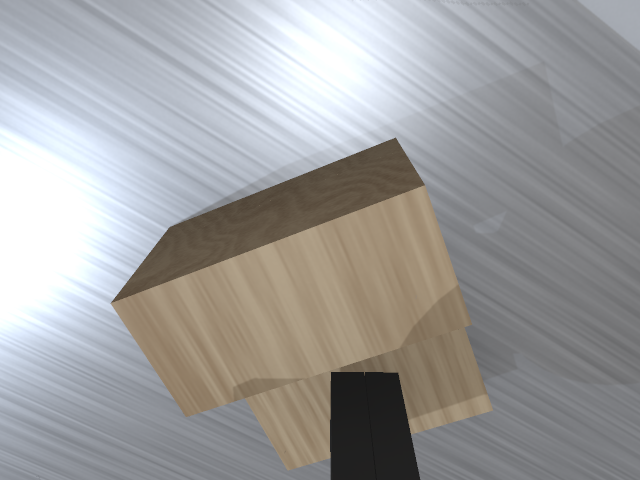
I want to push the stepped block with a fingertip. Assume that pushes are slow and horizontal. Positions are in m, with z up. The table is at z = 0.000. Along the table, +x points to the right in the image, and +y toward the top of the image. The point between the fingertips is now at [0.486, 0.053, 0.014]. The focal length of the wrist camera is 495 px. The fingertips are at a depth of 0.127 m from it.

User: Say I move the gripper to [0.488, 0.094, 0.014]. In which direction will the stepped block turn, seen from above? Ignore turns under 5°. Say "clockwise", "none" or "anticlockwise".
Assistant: anticlockwise
